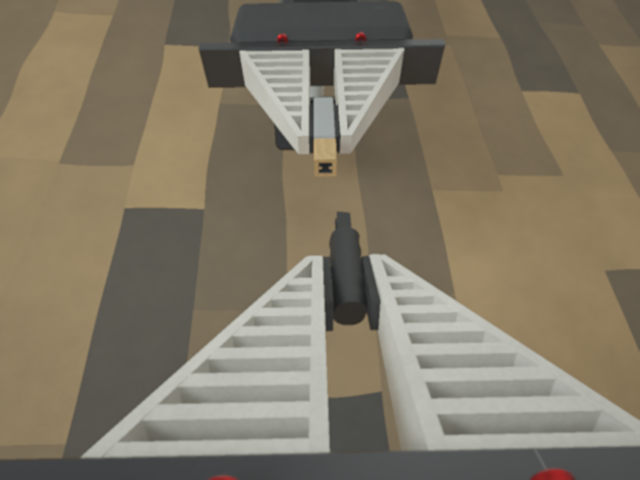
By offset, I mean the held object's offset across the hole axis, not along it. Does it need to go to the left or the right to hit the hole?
left

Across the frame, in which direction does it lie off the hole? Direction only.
right

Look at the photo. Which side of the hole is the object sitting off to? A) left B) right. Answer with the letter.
B

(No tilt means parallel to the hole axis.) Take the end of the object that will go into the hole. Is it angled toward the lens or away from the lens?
Away from the lens

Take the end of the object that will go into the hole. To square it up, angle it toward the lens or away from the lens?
Toward the lens

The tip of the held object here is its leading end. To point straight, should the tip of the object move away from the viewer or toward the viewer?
toward

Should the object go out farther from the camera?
Yes

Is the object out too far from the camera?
No

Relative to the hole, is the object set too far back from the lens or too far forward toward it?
Too far forward toward the lens, 3.9 mm.
